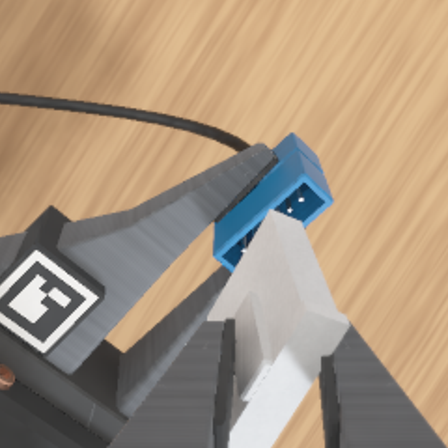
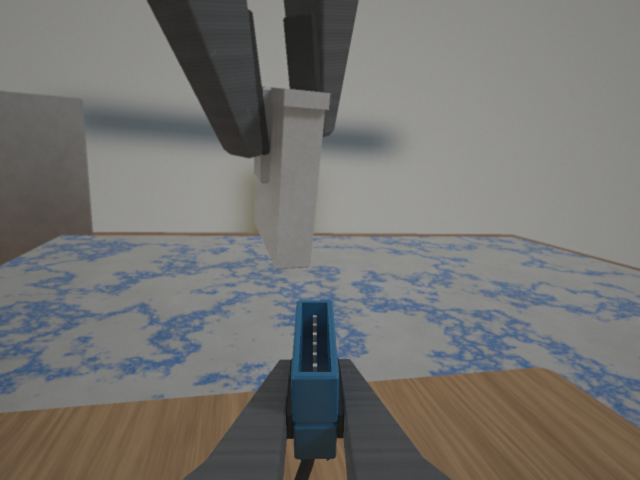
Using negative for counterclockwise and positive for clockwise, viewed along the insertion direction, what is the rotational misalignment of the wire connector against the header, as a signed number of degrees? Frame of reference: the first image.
-18°

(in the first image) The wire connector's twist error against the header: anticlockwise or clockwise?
The twist error is anticlockwise.

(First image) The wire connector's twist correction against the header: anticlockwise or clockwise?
The twist correction is clockwise.

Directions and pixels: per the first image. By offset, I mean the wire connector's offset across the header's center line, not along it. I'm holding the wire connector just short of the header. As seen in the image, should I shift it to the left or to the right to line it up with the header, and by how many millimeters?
To the right, 4.2 mm

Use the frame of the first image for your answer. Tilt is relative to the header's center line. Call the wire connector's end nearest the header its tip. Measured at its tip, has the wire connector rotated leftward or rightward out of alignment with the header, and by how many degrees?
Leftward, 5°

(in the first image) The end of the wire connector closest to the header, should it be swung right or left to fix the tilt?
It should be swung right.

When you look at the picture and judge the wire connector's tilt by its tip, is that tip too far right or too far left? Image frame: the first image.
The tip is too far left.

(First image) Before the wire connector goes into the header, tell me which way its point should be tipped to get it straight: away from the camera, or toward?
Away

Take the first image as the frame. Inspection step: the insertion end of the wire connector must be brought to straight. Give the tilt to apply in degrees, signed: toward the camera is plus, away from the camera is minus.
-3°

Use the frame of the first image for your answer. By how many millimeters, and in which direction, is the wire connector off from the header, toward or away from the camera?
5.0 mm toward the camera

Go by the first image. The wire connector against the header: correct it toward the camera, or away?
away

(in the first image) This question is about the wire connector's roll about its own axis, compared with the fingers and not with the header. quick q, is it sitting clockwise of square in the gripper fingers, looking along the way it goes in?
yes
